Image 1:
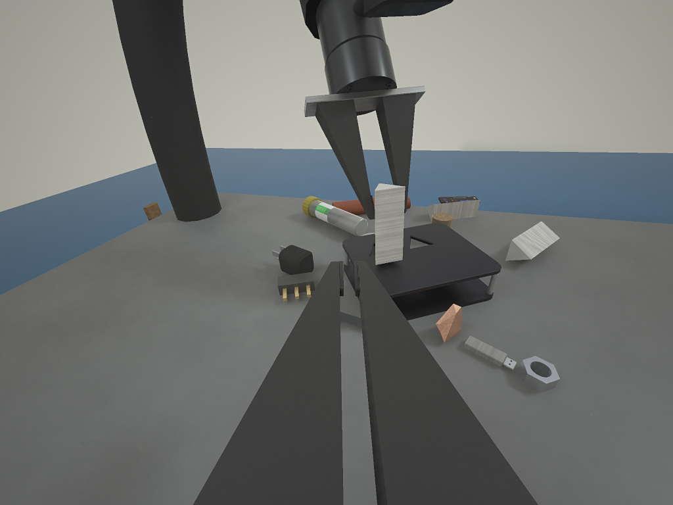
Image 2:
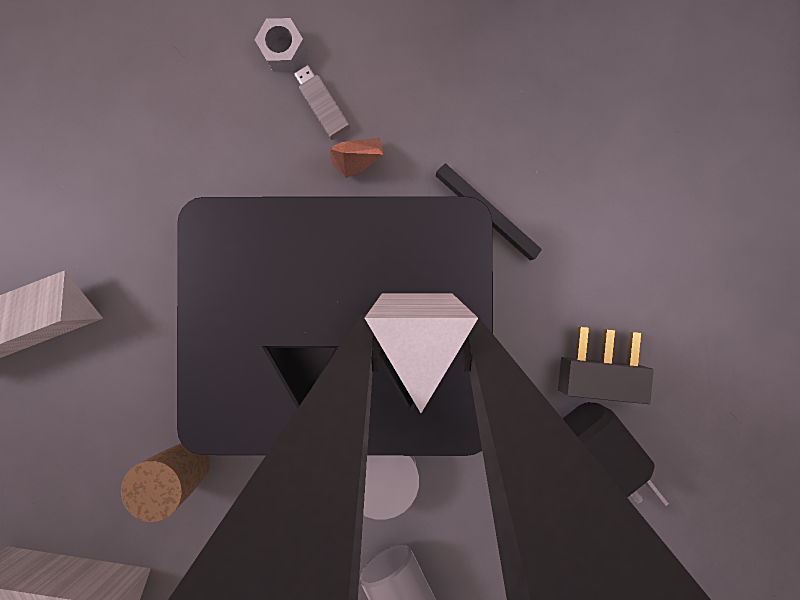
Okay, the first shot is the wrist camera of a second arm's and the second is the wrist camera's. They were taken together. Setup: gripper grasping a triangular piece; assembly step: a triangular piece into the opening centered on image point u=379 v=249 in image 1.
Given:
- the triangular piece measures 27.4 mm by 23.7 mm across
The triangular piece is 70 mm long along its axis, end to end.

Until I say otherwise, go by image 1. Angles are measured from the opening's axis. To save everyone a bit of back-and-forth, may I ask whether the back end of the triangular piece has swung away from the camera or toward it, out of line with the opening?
Away
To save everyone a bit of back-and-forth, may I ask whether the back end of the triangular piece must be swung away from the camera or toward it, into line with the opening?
Toward
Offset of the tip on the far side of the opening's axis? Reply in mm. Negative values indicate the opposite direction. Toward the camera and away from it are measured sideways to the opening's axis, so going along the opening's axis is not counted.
-21.3
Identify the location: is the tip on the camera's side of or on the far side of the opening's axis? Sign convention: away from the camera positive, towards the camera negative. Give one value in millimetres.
-21.3
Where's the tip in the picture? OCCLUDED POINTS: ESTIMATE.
(385, 258)
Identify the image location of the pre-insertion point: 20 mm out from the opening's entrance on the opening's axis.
(379, 232)
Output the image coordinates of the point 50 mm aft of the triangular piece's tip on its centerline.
(386, 208)
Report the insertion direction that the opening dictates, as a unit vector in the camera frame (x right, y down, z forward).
[0.06, 0.85, 0.53]
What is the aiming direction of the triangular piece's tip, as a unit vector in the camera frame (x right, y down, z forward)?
[0.07, 0.90, 0.44]
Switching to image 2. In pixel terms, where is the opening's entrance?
(410, 368)
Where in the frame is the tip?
(417, 313)
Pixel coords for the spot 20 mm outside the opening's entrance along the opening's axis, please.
(411, 376)
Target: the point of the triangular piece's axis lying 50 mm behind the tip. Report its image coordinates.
(419, 335)
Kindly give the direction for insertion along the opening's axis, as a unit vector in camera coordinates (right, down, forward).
[0.01, 0.00, 1.00]
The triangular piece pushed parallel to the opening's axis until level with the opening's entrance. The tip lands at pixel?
(416, 313)
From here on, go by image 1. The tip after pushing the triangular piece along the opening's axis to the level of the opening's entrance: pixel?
(385, 261)
